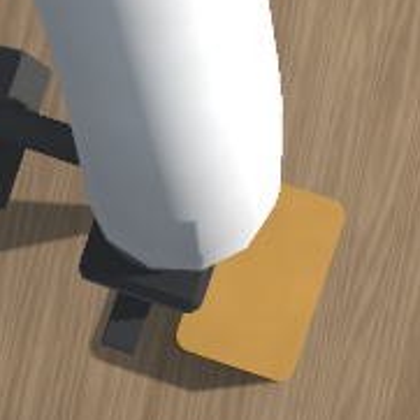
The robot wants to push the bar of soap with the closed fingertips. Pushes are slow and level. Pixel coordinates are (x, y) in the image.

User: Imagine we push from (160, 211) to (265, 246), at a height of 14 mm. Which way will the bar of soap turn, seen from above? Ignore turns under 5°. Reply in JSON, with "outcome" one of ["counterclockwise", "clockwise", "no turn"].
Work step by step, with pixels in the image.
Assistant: In the image, it goes mostly right.
The center of mass is at (258, 277).
The push's line passes above the center of mass.
Pushing right, above the center of mass, turns it clockwise.
Answer: {"outcome": "clockwise"}
